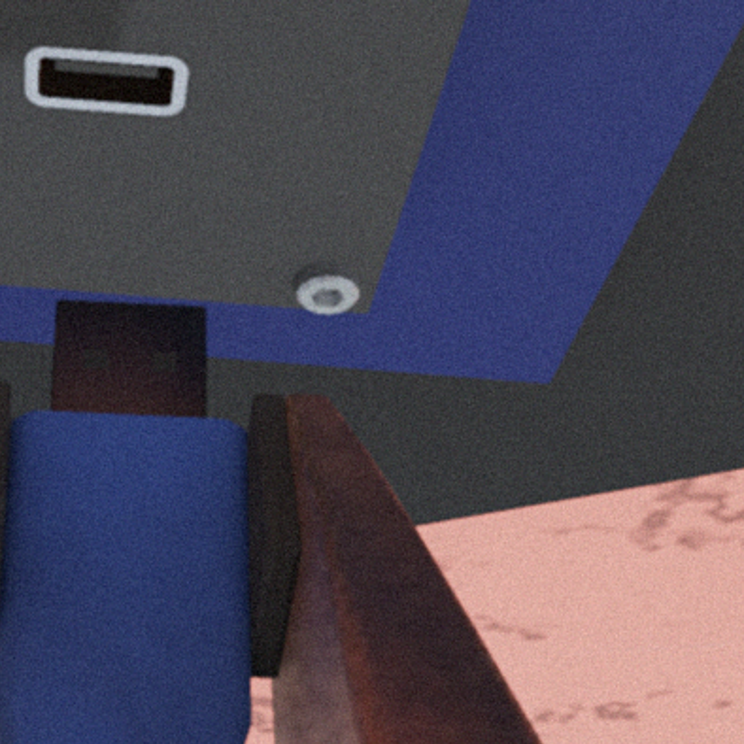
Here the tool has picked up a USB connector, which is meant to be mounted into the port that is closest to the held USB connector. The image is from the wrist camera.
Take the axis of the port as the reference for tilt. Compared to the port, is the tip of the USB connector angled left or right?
Left.

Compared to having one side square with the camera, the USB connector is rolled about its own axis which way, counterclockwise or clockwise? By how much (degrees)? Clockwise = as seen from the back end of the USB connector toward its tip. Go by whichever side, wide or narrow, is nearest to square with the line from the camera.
3° clockwise

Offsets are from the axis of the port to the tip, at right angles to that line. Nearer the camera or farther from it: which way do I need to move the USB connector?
Farther from it.

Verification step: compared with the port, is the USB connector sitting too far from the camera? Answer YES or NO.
NO

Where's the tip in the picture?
(129,317)

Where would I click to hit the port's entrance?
(105,81)

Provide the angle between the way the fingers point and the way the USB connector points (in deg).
20

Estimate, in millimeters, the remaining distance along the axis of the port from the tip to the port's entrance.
32.0 mm
